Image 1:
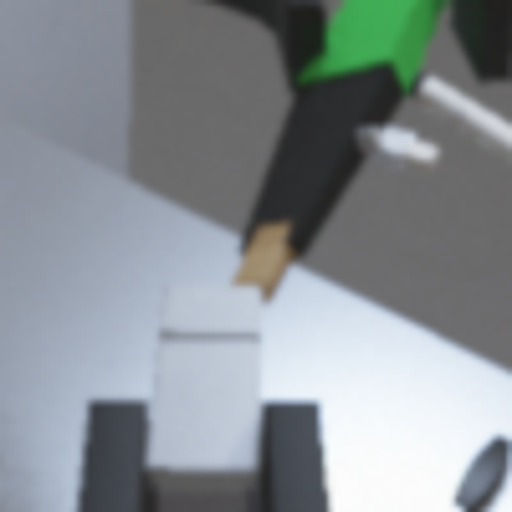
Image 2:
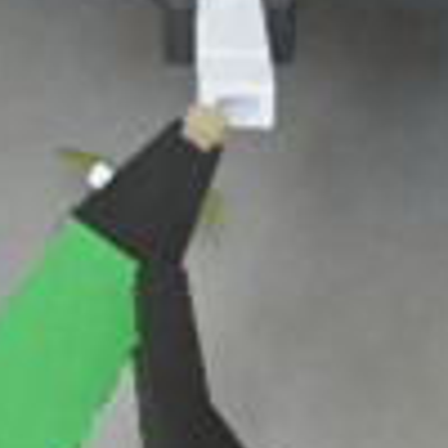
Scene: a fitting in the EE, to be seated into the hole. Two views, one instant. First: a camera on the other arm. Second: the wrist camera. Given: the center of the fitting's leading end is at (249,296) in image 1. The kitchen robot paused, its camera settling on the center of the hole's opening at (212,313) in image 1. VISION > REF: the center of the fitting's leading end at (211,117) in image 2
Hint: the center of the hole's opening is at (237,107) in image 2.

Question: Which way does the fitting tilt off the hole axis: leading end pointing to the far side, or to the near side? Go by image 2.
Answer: Far side

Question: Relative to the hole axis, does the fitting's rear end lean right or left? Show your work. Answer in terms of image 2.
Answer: Leading end at (211,117)
50 mm back along its center line: (56,346)
If it were straight, that would be at (233,437)
The difference has a component of 168.6 px left
At about 11.1 px/mm, that's 168.6 / 11.1 = 15.2 mm
Its rear end leans asin(15.2 / 50) = 18° that way, so its leading end points right
So: Left

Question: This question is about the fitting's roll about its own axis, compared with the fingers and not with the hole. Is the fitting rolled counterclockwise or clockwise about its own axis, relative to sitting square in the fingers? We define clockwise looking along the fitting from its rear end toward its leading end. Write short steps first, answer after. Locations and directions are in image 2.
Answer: Across its leading end, its midline runs from (193,105) to (229,129)
Square in the fingers, that would run from (191,113) to (231,121)
So it's rolled about 27° clockwise
So: Clockwise

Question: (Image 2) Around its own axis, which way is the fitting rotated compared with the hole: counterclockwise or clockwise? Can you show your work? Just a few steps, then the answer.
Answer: Across its leading end, its midline runs from (193,105) to (229,129)
Matched to the hole, that would run from (191,113) to (231,121)
So it's rolled about 27° clockwise
So: Clockwise
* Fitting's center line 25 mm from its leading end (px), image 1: (323,146)
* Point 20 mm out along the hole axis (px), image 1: (218,201)
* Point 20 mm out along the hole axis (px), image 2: (248,206)
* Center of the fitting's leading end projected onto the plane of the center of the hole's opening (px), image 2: (210,105)
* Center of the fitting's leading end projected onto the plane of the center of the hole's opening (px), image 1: (249,313)
